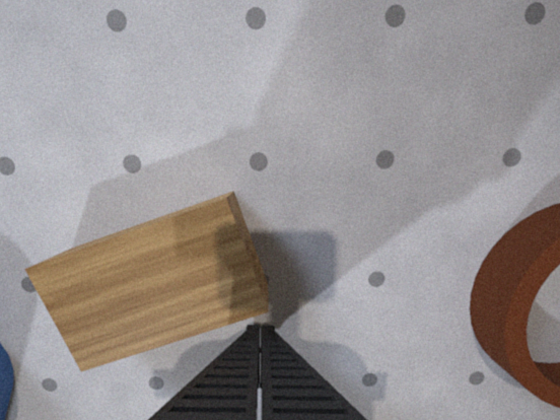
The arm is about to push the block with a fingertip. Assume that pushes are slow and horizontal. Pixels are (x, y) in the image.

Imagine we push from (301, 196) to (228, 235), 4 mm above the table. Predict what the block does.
It slides along with almost no turn.
